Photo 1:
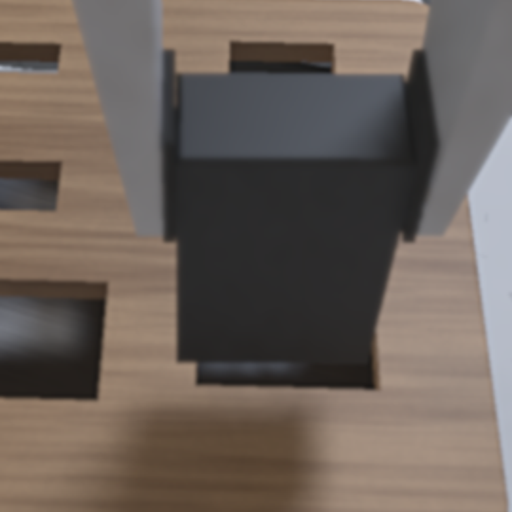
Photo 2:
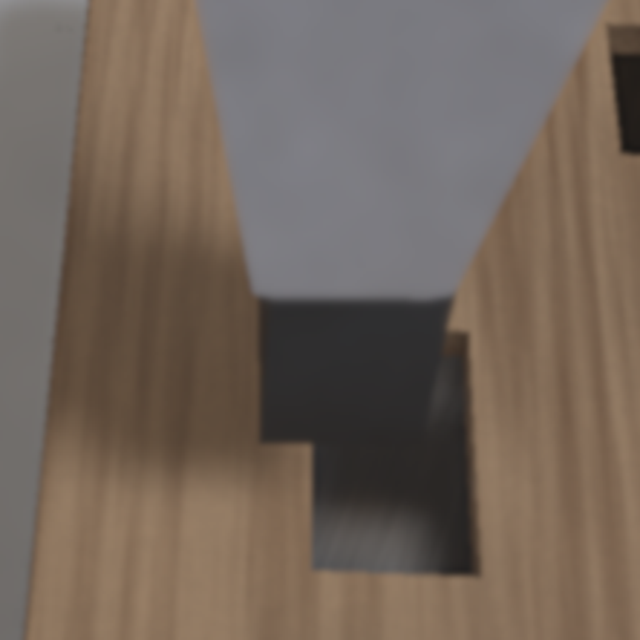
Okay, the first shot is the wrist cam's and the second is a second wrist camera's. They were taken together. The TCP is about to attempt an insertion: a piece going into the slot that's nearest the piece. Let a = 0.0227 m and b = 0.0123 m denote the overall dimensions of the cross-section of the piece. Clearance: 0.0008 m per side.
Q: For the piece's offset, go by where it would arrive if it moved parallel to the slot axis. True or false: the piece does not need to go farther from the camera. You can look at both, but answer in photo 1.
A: False
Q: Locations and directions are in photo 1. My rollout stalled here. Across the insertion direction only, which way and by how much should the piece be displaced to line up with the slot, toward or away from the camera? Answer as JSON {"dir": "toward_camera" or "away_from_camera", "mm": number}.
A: {"dir": "away_from_camera", "mm": 6.3}
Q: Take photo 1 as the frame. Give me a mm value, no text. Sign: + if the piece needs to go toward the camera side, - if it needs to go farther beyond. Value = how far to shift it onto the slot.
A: -6.3
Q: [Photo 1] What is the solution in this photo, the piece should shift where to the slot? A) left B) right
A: B
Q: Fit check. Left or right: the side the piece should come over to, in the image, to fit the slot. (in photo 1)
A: Right
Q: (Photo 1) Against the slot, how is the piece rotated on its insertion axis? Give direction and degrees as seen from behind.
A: Anticlockwise 2°
